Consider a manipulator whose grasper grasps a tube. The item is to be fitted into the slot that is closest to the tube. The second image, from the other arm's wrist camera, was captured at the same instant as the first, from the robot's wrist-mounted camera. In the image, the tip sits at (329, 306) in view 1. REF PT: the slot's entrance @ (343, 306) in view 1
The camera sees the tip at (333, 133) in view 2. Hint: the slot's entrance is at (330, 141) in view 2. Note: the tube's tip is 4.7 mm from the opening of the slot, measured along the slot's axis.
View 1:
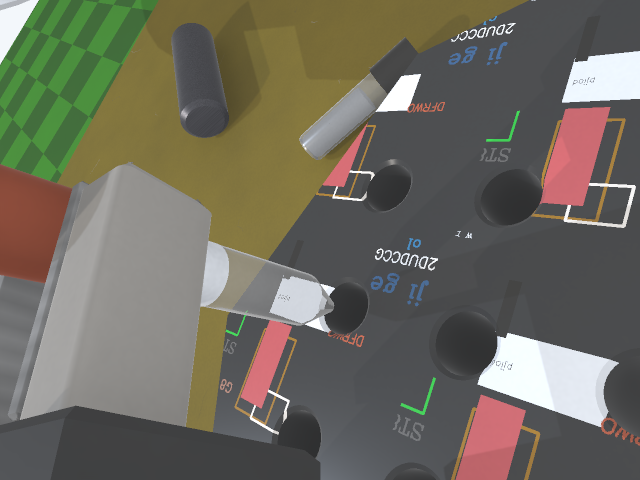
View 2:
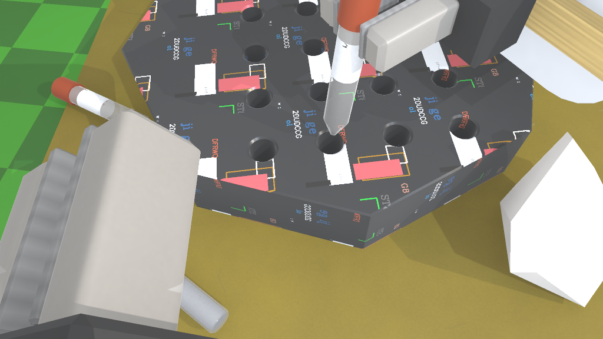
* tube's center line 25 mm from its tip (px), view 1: (235, 281)
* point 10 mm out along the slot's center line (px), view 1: (312, 291)
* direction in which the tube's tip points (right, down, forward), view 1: [0.61, 0.25, 0.75]
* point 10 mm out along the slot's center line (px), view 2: (330, 126)
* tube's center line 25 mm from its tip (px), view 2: (342, 86)
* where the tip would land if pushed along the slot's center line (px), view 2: (332, 140)
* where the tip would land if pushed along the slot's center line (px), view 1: (343, 312)

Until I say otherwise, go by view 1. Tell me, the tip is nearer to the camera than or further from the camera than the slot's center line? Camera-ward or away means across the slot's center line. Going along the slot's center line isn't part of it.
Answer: nearer

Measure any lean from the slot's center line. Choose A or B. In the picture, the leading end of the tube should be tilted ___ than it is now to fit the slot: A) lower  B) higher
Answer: A

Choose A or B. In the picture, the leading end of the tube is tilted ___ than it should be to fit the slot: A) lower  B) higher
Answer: B

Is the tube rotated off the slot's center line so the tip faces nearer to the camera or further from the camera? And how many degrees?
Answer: further, 4°

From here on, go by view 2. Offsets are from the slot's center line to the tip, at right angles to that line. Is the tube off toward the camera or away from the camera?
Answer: away from the camera

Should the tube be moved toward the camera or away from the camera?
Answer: toward the camera
